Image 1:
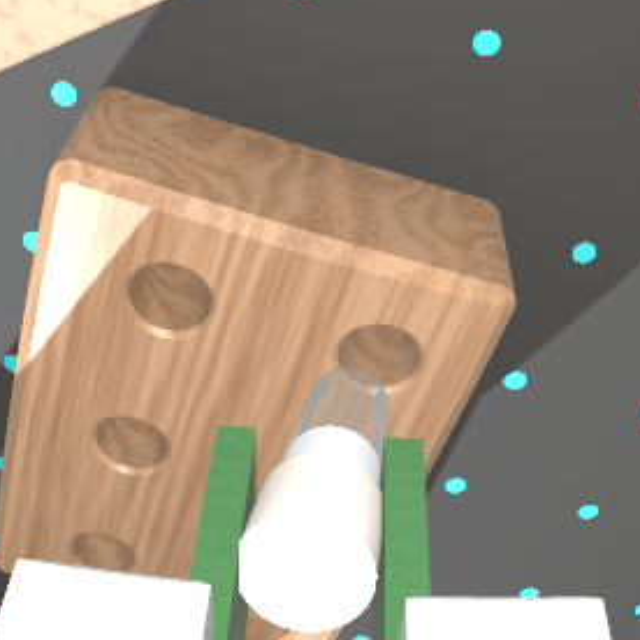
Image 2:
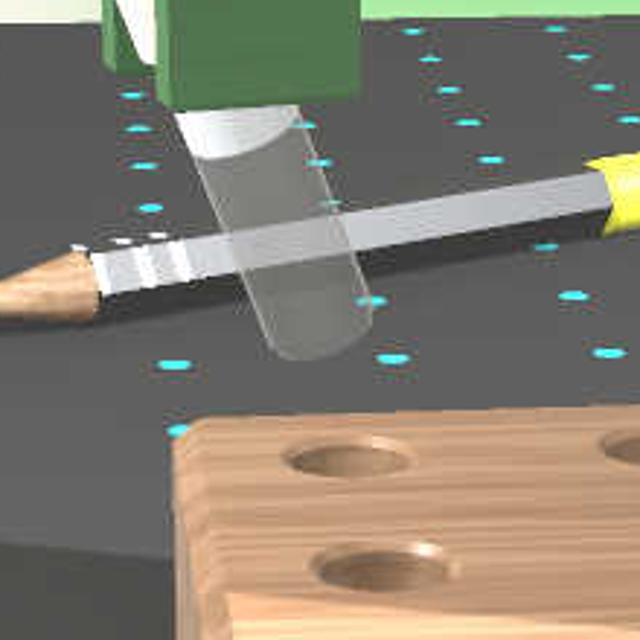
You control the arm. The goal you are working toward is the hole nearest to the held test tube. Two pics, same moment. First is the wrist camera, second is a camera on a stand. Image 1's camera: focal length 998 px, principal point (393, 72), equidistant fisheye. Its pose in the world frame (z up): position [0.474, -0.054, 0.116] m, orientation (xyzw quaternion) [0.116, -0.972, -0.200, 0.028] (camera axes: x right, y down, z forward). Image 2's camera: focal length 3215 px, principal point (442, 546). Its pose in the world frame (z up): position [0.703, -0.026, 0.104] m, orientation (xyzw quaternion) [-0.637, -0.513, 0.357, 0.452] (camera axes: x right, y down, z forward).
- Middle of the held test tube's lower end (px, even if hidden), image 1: (349, 402)
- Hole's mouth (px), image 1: (378, 360)
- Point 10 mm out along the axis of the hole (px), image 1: (378, 415)
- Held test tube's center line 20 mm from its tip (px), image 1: (330, 474)
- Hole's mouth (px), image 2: (350, 455)
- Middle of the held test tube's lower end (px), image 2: (324, 332)
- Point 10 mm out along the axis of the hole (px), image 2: (350, 338)
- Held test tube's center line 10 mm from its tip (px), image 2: (282, 226)
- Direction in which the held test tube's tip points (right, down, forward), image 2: [0.31, 0.80, 0.52]
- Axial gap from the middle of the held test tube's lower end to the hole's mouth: 11.7 mm
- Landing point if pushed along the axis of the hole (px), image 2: (325, 472)
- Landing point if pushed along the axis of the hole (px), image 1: (352, 337)

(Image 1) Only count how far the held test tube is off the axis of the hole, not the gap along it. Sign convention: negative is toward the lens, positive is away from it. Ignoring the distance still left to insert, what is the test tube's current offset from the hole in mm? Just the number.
-3.6

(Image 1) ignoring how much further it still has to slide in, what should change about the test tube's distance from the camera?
make it farther

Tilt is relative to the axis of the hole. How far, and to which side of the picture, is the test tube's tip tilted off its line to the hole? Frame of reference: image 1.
4° to the right

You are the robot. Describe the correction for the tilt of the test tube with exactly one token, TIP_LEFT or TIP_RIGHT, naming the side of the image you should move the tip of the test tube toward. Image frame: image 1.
TIP_LEFT

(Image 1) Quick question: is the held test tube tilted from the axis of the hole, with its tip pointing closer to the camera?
No

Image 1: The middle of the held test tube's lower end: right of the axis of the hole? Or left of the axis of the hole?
Left

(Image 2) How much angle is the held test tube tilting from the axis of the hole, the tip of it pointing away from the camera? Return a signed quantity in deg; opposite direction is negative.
+13
